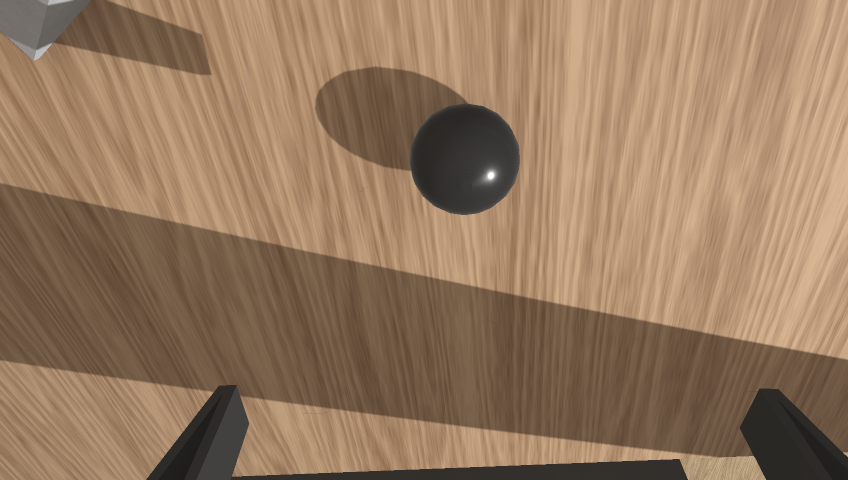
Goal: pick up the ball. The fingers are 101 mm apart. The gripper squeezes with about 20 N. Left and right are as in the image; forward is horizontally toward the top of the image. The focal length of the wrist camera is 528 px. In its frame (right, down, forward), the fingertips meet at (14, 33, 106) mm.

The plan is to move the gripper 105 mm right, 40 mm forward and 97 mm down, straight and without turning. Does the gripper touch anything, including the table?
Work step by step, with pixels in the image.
Path of the gripper's tip: (492, 406) to (822, 66)
Height above the table: 111 mm to 14 mm
Nothing is in the way.
Answer: No

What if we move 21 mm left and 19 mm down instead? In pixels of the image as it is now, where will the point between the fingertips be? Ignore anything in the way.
(394, 337)

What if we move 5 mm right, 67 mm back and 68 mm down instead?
(478, 372)

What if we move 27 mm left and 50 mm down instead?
(381, 256)

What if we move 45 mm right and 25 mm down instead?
(673, 324)

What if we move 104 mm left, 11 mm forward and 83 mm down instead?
(150, 164)

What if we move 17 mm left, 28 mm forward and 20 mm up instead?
(397, 396)

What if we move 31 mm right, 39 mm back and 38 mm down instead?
(576, 386)
